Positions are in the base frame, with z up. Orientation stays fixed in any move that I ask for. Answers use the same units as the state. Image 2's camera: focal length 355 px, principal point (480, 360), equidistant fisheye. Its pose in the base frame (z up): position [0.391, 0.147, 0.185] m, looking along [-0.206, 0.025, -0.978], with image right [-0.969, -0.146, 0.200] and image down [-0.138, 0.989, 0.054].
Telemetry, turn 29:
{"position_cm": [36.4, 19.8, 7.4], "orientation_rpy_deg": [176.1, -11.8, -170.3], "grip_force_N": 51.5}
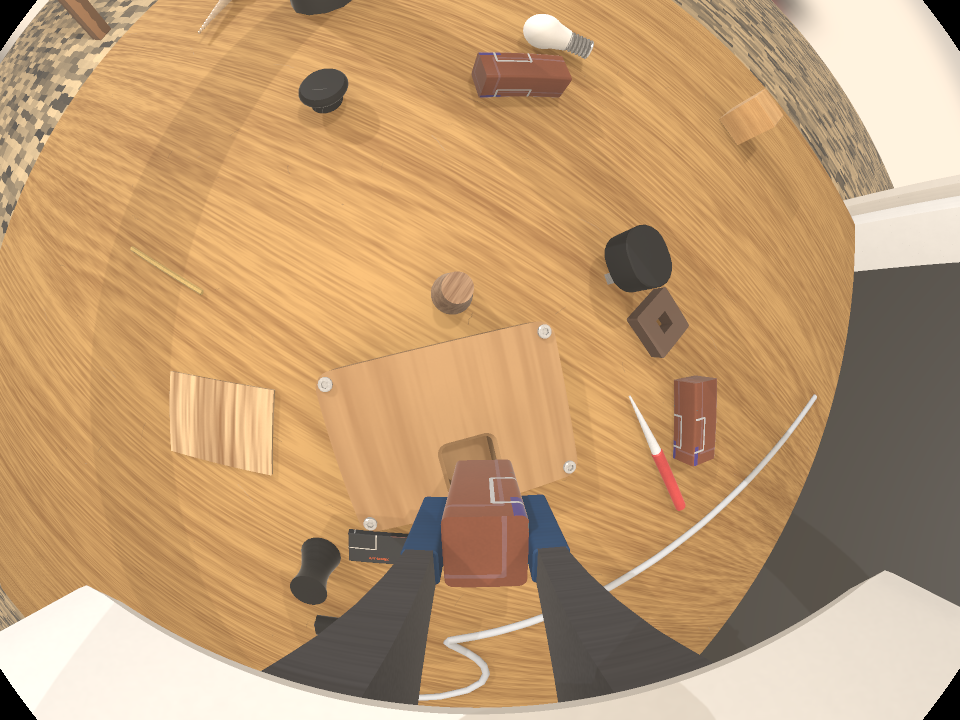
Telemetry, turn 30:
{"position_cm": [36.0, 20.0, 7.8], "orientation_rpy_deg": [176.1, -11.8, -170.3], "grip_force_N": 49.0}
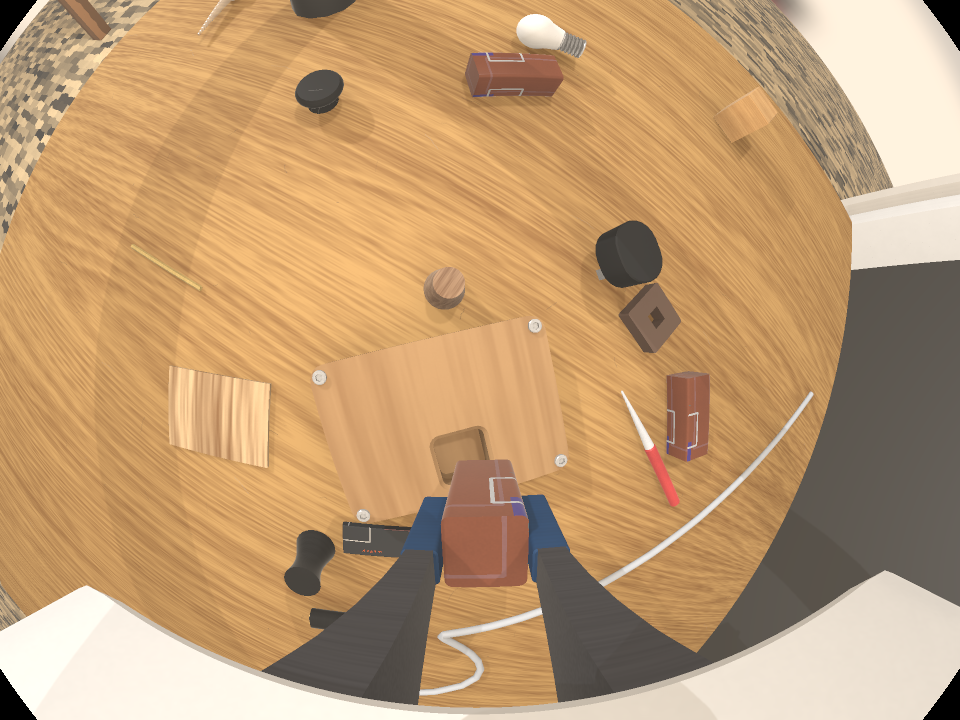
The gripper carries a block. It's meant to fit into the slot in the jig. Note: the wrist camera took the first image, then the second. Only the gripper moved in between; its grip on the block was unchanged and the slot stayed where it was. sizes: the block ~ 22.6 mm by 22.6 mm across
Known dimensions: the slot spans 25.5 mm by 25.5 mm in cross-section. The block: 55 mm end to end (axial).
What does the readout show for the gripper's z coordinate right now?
7.8
